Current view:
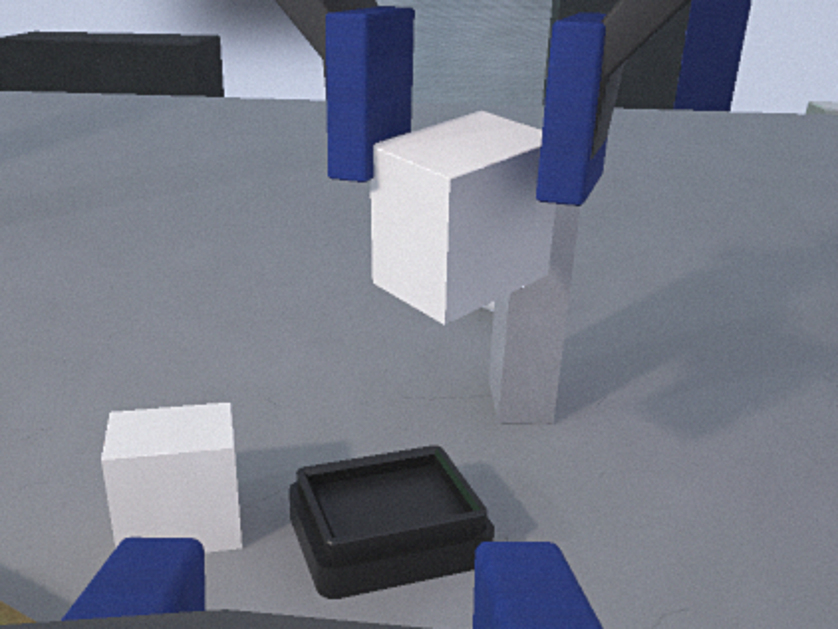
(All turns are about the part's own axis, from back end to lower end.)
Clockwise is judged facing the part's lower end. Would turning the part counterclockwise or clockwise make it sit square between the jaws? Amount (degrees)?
Clockwise, 29 deg
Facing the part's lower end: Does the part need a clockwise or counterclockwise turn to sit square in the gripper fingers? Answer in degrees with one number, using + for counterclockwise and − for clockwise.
-29
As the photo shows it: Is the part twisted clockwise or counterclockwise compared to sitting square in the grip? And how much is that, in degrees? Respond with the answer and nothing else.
Clockwise, 29 deg
